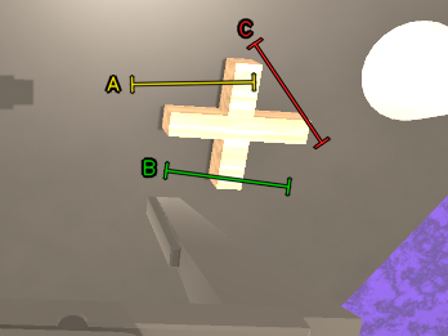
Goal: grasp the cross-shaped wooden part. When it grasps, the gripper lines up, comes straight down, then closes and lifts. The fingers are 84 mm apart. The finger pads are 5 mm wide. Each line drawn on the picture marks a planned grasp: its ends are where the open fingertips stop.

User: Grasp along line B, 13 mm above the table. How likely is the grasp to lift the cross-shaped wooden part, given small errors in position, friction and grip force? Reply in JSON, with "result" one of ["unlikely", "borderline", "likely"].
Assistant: {"result": "likely"}
